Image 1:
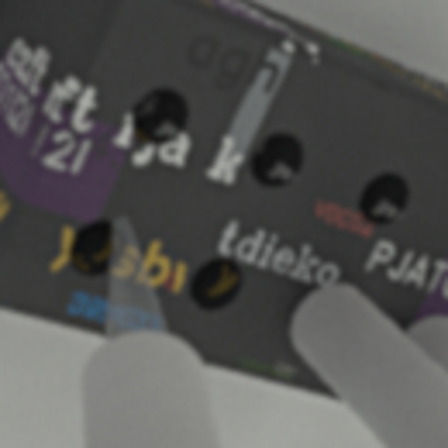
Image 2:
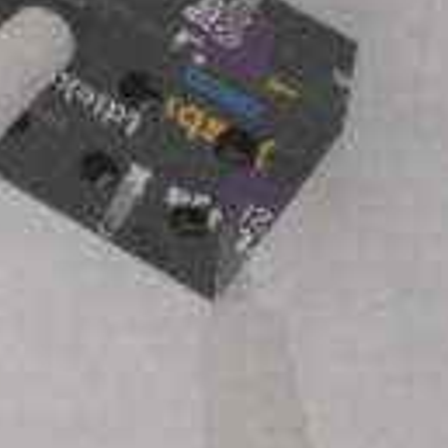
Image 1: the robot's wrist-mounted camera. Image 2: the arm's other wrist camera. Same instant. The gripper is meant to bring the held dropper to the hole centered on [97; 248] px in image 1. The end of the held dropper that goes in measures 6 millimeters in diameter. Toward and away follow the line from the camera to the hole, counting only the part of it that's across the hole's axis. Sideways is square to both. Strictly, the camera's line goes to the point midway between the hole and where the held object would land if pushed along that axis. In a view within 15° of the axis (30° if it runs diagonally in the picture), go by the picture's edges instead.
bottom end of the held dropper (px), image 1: (121, 222)
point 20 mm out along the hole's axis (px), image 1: (174, 357)
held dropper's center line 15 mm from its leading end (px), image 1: (135, 324)
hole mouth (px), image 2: (236, 147)
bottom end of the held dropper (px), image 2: (226, 227)
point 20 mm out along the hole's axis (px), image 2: (201, 235)
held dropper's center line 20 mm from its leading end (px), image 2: (240, 327)
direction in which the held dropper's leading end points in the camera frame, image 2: [0.00, -0.35, 0.94]
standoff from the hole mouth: 8.3 mm
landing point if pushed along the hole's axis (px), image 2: (239, 192)
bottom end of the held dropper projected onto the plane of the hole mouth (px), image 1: (92, 184)
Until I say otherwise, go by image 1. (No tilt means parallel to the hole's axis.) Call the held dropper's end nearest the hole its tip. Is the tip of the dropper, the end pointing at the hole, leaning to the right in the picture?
Yes
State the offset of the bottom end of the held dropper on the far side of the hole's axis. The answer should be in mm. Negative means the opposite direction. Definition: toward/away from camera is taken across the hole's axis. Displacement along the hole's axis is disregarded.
-6.5
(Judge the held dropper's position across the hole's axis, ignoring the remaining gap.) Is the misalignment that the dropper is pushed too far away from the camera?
No
